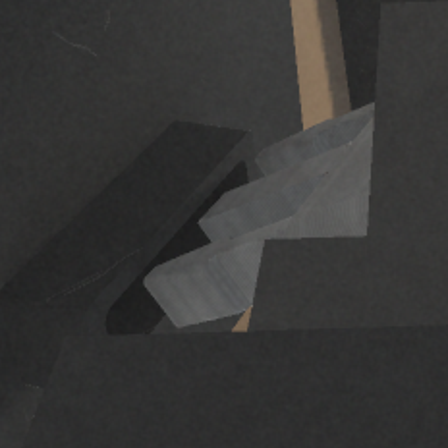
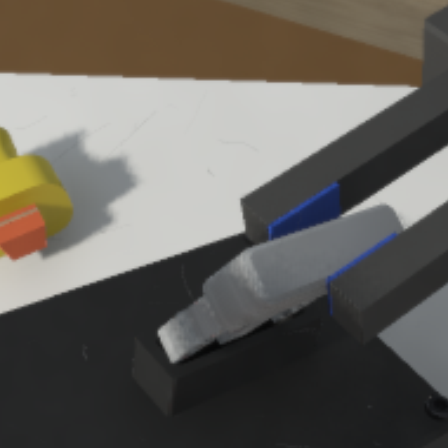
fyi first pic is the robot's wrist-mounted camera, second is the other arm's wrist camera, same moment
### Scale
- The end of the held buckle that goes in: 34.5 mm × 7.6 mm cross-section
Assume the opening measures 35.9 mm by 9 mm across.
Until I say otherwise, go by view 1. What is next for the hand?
Tilt the held buckle's rear end 21° down in the image and 24° away from the camera, pivoting on its leading end. Shift the held buckle 4.0 mm down in the image and 2.4 mm towards the camera. Then guide it straight in.
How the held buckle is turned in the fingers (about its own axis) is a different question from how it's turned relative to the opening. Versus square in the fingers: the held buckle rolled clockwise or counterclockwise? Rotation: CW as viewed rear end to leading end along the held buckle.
Counterclockwise
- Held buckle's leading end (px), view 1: [225, 231]
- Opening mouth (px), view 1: [186, 255]
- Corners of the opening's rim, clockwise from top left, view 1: [244, 155], [252, 208], [116, 374], [103, 315]
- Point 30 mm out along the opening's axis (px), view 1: [405, 297]
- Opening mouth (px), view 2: [234, 325]
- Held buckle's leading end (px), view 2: [224, 324]
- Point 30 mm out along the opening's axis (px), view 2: [255, 216]
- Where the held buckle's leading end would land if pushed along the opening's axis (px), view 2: [221, 335]
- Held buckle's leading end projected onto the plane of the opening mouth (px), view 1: [201, 227]
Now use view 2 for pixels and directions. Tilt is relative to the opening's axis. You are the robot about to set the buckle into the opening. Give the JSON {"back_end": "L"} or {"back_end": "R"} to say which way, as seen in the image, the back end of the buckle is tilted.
{"back_end": "R"}
